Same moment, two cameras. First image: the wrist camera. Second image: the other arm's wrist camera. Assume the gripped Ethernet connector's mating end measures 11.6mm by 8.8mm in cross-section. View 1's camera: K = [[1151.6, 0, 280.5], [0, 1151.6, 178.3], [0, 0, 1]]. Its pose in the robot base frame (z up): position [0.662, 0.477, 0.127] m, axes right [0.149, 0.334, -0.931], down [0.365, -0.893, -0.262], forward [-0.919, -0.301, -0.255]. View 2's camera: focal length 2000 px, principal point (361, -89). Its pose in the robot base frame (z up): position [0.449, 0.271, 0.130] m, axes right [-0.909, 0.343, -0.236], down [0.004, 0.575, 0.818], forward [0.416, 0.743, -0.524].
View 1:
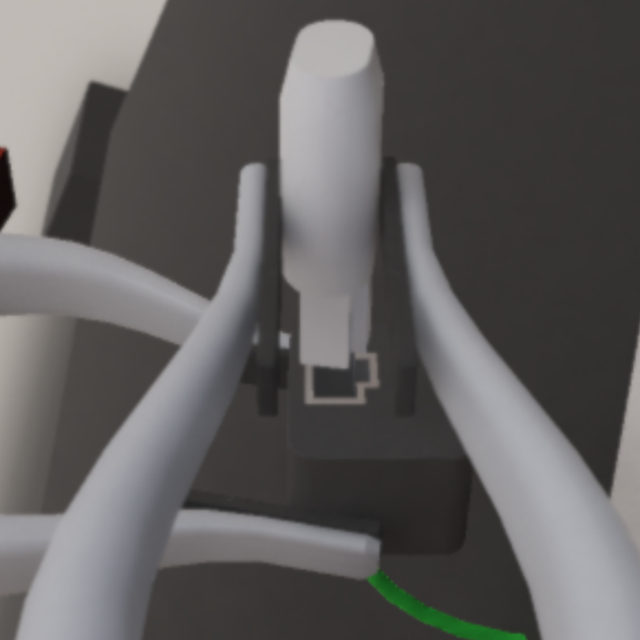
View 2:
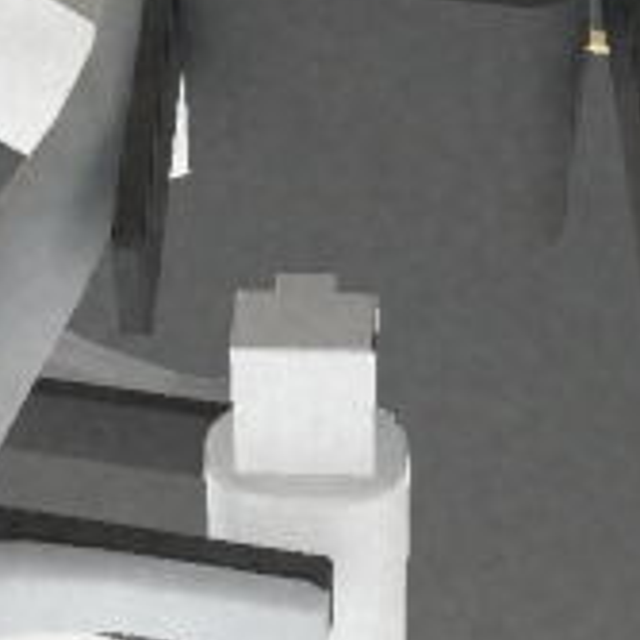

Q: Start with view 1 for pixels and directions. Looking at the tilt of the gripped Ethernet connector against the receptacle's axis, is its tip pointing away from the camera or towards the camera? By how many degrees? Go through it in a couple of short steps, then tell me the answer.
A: Tip at (330, 338)
30 mm back along its center line: (331, 167)
If it were straight, that would be at (331, 167)
The difference has a component of 0.0 px away from the camera
At about 4.56 px/mm, that's 0.0 / 4.56 = 0.0 mm
Its tail end leans asin(0.0 / 30) = 0° that way
Answer: 0 degrees
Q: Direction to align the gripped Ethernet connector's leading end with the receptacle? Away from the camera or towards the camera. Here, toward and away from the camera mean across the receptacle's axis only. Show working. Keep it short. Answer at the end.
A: View 1: tip at (330, 338), receptacle at (334, 370)
View 2: tip at (304, 319), receptacle at (424, 179)
Let g be the gap along the axis, d the offset away from view 1's camera, and s the offset to the right in view 1
s ≈ -0.7 mm
In view 1 it looks 4.5 mm out along the axis: 0.7 g + 0.71 d = 4.5
In view 2 it looks -9.4 mm across the axis (right is positive): 0.99 d + 0.11 s = -9.4
Solving: g = 16.0 mm, d = -9.4 mm
Answer: Away
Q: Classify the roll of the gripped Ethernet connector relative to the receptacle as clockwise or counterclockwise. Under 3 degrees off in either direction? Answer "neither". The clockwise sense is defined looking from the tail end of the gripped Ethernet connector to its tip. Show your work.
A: Across its tip, its midline runs from (299, 335) to (360, 341)
Matched to the receptacle, that would run from (299, 338) to (360, 338)
So it's rolled about 9° clockwise
Answer: Clockwise
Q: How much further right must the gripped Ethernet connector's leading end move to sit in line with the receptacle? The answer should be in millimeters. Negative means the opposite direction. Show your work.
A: Tip at (330, 338), receptacle at (334, 370)
Gap along the axis ≈ 15.9 mm
Pushed straight in, it lands at (329, 415)
Its miss has a component of 4.7 px left
Scale that way ≈ 6.5 px/mm
Offset = 4.7 / 6.5 = 0.7 mm
Answer: +0.7
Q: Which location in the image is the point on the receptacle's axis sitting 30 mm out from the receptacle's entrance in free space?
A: (336, 220)
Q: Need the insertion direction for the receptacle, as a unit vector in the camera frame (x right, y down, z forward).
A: [0.02, 0.81, 0.59]
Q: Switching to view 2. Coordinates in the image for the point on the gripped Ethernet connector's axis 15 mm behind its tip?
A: (306, 445)
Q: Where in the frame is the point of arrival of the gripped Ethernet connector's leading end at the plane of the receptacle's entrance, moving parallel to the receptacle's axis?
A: (302, 172)
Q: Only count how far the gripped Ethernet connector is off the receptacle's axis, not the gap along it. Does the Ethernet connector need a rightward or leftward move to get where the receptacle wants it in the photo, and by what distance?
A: Rightward, 9.4 mm
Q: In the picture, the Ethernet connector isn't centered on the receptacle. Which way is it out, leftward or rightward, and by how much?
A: Leftward, 9.4 mm
